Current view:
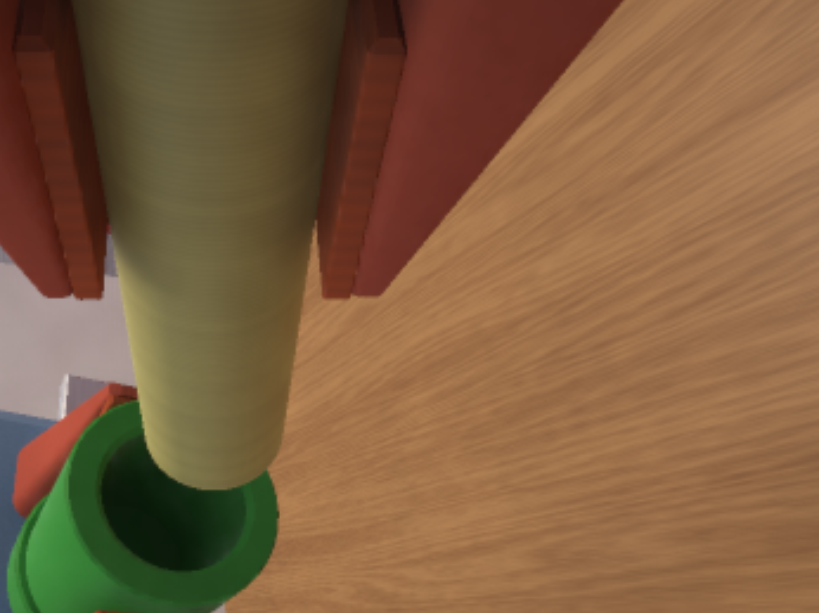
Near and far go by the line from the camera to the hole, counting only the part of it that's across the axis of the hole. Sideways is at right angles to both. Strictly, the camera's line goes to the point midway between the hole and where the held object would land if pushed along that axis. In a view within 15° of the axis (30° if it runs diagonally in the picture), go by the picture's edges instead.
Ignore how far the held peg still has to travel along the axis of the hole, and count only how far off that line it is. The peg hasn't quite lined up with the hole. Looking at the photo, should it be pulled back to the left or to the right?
It should be pulled back to the right.
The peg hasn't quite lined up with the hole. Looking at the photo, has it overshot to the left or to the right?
It has overshot to the left.
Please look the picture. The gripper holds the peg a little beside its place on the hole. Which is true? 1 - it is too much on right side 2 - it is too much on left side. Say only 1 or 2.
2
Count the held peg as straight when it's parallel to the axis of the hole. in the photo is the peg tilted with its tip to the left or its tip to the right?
right
